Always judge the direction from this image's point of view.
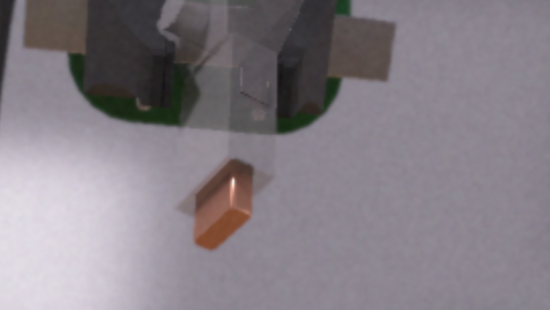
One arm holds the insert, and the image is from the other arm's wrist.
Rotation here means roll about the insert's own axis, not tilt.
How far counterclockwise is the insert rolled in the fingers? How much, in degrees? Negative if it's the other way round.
-27
